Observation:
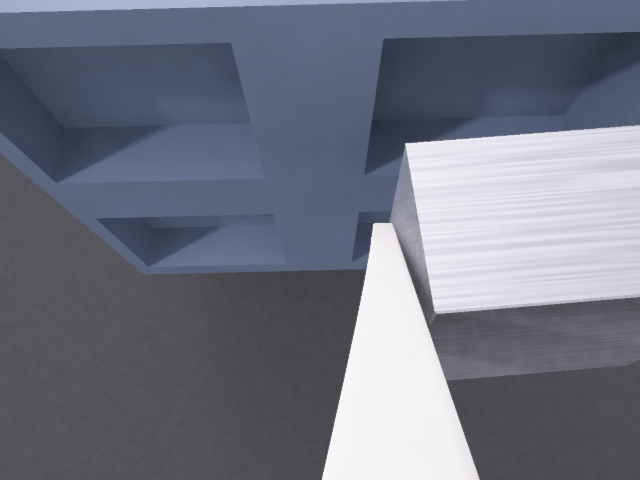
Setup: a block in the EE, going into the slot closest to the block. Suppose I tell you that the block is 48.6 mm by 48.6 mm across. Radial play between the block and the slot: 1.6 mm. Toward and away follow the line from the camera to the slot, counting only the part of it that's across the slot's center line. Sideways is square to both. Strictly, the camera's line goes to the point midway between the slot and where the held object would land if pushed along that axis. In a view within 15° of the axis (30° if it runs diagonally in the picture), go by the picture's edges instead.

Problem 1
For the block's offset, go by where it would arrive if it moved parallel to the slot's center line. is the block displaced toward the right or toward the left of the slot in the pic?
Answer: toward the right
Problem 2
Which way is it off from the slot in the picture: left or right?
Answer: Right
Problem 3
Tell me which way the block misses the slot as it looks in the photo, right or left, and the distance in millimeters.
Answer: Right, 1.4 millimeters
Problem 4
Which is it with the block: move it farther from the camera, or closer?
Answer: Move it farther from the camera, 2.6 mm.
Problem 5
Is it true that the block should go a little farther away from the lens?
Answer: Yes
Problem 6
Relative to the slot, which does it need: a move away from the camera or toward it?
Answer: away
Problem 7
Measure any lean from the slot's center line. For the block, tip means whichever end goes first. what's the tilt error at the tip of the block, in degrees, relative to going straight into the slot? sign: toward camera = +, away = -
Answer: -5°
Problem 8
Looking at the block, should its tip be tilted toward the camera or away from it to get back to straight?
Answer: toward
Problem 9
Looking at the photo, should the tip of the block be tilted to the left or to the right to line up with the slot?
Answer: To the right.
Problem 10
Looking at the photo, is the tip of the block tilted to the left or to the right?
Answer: To the left.
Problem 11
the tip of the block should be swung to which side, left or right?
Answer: right
